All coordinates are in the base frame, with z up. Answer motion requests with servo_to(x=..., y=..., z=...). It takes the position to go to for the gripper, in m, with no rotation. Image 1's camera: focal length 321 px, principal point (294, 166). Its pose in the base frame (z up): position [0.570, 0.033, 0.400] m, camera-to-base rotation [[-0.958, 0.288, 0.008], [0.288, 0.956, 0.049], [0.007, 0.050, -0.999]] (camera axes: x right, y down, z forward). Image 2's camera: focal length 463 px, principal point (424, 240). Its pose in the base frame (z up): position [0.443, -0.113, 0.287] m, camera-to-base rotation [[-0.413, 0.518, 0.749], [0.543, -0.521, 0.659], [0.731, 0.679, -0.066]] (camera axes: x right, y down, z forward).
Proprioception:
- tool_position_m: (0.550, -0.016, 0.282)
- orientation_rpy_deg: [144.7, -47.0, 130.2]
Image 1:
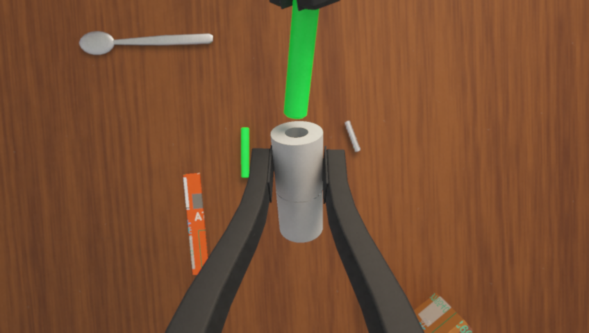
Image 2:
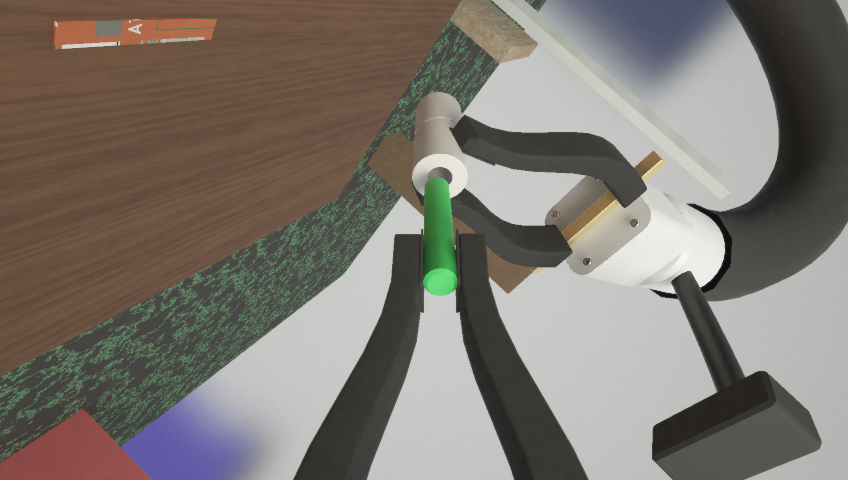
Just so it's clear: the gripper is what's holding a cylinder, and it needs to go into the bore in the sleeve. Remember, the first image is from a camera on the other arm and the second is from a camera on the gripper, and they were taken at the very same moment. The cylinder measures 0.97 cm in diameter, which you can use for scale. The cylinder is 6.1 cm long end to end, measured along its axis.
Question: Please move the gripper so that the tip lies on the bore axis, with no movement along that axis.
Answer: servo_to(x=0.550, y=-0.015, z=0.283)

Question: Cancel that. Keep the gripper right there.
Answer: servo_to(x=0.550, y=-0.016, z=0.282)
